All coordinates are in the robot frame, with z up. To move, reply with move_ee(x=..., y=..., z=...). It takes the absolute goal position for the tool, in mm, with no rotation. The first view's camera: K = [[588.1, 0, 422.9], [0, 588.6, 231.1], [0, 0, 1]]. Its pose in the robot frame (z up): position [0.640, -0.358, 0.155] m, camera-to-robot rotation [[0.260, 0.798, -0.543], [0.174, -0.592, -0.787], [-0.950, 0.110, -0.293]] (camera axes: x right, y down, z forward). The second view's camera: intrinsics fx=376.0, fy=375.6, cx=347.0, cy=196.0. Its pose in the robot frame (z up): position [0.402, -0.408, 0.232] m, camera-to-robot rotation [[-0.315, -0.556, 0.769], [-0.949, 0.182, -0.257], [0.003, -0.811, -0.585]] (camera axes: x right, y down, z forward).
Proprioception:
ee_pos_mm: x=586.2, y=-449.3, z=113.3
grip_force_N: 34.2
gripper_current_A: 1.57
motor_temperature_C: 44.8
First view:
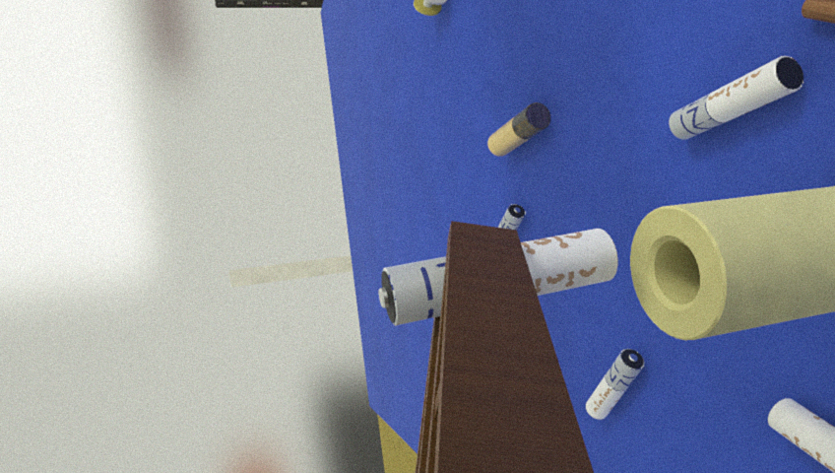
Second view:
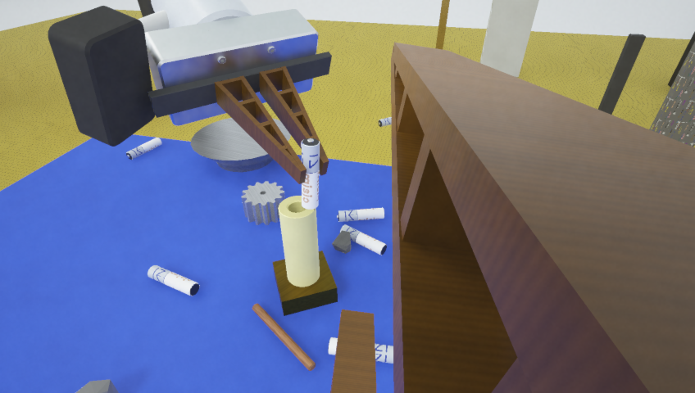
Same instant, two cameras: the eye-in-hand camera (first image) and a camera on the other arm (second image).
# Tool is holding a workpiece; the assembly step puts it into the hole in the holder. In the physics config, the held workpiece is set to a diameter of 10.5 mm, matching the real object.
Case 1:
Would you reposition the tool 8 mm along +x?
move_ee(x=594.2, y=-449.3, z=113.3)
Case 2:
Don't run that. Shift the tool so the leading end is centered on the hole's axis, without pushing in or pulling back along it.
move_ee(x=595.9, y=-442.6, z=113.3)
